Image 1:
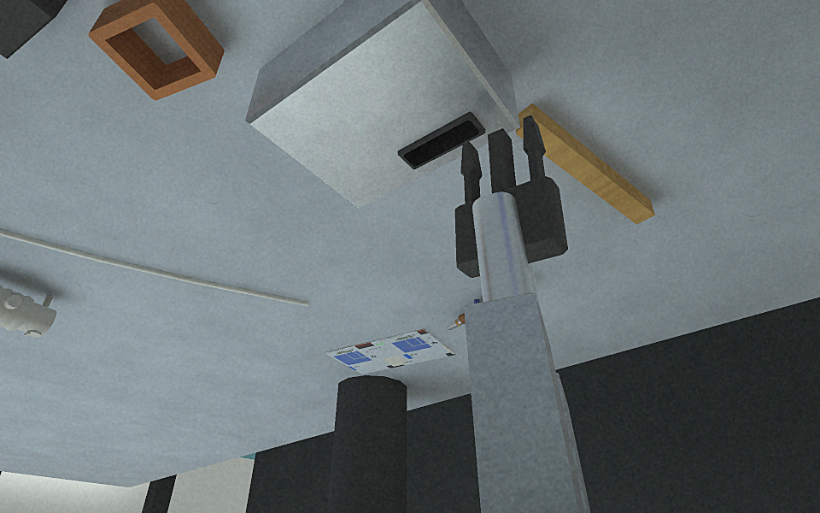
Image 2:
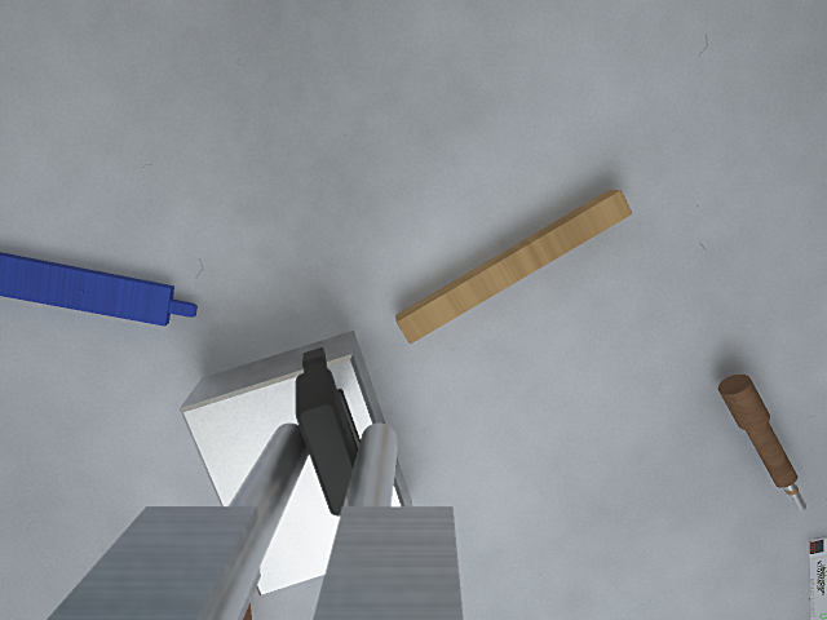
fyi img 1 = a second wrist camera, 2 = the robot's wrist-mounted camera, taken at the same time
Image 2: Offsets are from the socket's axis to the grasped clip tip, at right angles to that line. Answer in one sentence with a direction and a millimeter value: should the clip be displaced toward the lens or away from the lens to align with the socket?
It should be displaced 18.4 mm away from the lens.

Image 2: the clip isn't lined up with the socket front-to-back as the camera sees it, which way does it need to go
back, away from the camera

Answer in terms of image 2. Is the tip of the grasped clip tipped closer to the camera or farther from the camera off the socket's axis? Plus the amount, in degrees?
2 deg closer

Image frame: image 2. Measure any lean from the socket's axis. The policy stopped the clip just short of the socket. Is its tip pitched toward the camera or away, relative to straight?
Its tip is pitched toward the camera.

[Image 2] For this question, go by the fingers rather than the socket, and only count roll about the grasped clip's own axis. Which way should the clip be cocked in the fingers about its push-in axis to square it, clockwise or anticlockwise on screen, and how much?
clockwise, 14°

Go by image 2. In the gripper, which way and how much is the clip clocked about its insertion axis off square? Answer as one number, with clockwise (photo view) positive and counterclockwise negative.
-14°

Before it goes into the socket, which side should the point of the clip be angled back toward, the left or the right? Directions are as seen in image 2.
It should be angled back toward the right.

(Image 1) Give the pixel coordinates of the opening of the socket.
(440, 144)

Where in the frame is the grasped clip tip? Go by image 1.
(499, 135)

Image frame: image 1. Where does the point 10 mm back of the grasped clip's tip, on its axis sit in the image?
(501, 163)

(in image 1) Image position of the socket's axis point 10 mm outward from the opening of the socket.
(441, 167)

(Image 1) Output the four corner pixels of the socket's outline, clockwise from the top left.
(402, 155), (469, 119), (480, 133), (414, 167)

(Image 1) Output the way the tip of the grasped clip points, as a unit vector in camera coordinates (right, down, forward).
[0.02, -0.89, 0.46]

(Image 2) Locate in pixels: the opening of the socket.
(341, 436)

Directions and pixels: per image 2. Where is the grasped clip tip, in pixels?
(324, 385)

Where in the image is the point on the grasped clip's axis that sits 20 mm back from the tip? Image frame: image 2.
(328, 417)

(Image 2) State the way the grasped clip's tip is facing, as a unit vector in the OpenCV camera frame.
[-0.20, -0.26, 0.94]

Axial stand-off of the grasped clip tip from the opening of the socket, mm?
7.0 mm

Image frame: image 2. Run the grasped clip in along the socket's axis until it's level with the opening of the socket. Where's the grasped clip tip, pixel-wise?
(325, 376)

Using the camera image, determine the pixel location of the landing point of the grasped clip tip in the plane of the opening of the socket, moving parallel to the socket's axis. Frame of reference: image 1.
(497, 119)
